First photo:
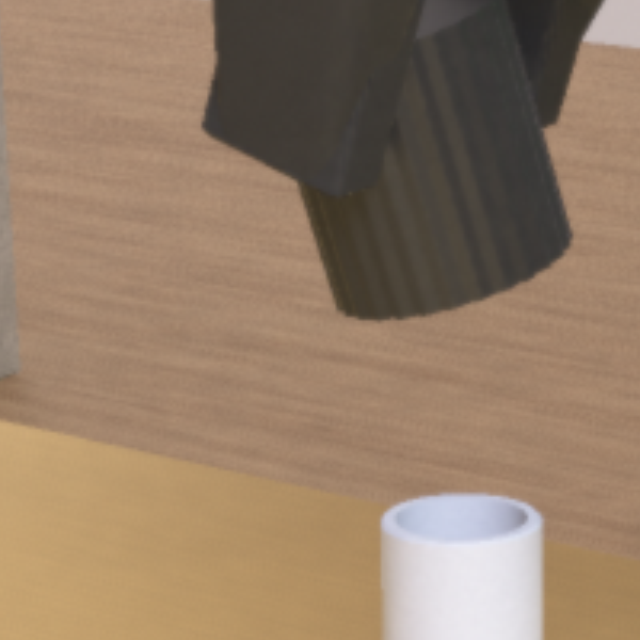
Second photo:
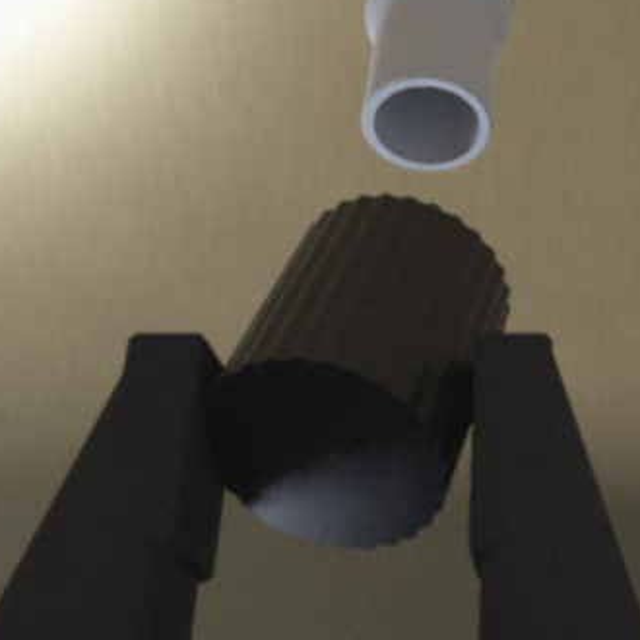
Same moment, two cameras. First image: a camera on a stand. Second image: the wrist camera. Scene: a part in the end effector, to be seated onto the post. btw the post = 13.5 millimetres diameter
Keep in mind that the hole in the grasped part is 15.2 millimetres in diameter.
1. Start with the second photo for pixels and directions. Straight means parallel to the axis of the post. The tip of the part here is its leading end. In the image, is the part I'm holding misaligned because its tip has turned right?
Yes
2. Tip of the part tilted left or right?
Right
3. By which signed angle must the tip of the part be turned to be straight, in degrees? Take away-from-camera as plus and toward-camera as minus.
-9°
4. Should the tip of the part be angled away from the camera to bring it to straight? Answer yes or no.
no
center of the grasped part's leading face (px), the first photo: (453, 269)
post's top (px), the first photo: (461, 517)
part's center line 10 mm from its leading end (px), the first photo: (419, 154)
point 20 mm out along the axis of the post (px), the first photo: (458, 283)
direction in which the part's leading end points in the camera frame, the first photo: [0.28, 0.88, 0.39]
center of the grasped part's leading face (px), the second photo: (403, 284)
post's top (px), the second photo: (426, 126)
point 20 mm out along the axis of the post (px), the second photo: (410, 274)
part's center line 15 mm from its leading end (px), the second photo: (348, 401)
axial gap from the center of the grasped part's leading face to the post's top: 21.2 mm
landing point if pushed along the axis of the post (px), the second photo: (421, 125)
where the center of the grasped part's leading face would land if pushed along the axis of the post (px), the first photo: (457, 519)
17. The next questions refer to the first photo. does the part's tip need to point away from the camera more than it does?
no
